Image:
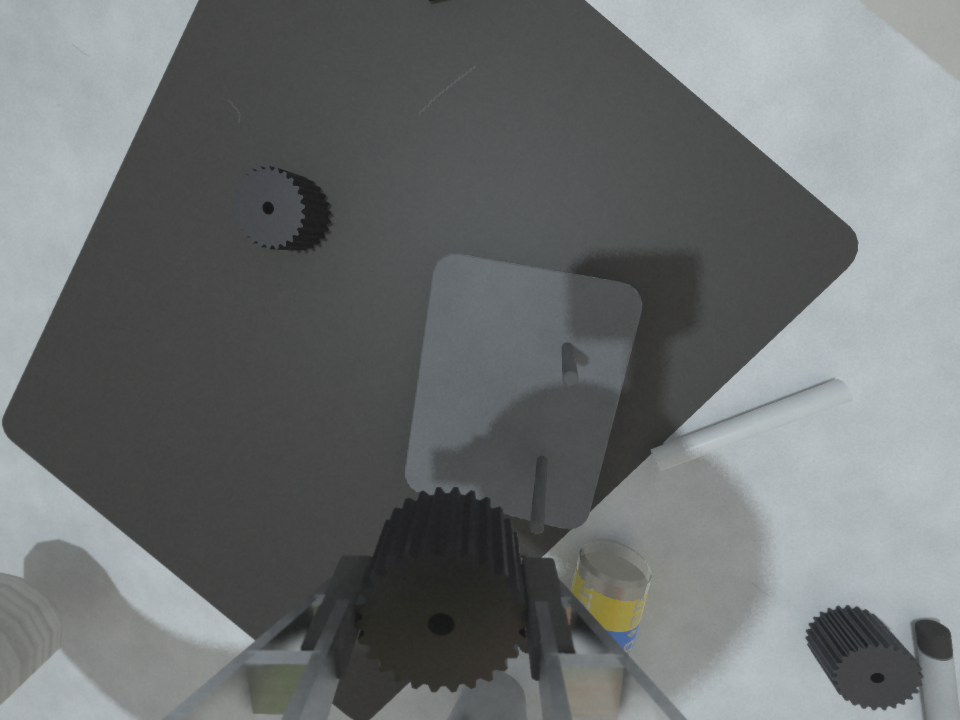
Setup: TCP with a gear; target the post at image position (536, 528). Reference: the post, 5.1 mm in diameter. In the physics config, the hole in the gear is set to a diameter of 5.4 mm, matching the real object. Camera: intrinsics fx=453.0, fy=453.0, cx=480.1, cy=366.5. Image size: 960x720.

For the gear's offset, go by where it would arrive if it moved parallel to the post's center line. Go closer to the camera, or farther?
Farther.

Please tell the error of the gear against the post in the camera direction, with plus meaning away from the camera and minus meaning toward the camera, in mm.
-17 mm

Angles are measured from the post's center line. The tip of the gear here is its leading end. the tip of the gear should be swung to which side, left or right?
right

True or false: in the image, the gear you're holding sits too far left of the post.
True
